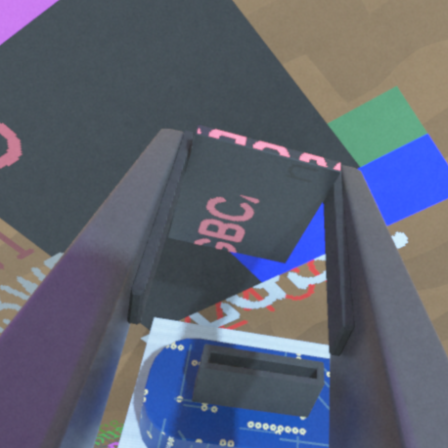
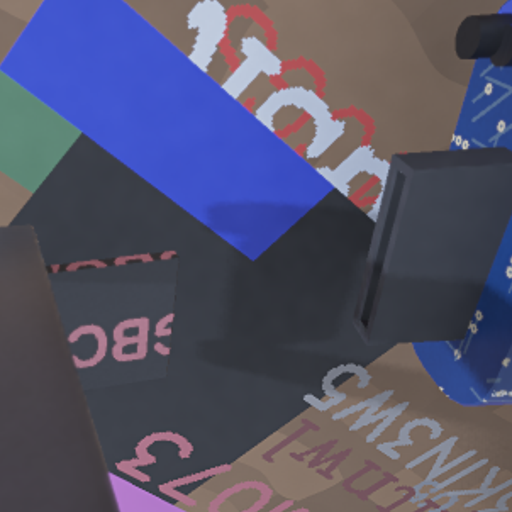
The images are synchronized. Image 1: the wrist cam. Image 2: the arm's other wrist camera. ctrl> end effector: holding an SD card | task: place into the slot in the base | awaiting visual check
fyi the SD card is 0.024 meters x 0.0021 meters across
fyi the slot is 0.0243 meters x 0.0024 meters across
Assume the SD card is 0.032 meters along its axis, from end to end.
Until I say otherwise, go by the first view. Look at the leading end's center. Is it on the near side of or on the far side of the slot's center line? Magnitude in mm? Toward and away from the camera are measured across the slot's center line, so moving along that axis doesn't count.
far side, 4.4 mm
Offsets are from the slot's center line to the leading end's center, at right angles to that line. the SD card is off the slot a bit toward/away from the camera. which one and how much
away, 4.4 mm
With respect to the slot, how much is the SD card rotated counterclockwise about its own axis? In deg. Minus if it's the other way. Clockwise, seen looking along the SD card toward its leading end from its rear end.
0
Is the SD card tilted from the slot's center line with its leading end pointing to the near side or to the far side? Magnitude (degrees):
far side, 12°
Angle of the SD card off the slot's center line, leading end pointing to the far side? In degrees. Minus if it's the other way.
12
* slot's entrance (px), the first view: x=264, y=364
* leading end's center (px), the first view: x=228, y=246
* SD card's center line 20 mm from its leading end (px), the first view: x=252, y=190
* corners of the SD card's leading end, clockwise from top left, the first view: x=170, y=229, x=286, y=255, x=285, y=264, x=168, y=238
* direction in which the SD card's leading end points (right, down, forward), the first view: [-0.31, 0.65, 0.69]
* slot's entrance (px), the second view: x=379, y=256
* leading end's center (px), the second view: x=171, y=317
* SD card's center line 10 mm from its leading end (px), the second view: x=111, y=325
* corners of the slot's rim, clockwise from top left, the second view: x=395, y=170, x=404, y=177, x=365, y=330, x=358, y=320
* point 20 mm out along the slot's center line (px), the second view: x=233, y=264
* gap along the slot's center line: 27.5 mm
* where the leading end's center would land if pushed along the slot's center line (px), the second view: x=342, y=307
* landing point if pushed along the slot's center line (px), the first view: x=207, y=328
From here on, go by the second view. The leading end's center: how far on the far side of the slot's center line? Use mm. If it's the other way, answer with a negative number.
13.5
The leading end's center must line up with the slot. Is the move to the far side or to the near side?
near side
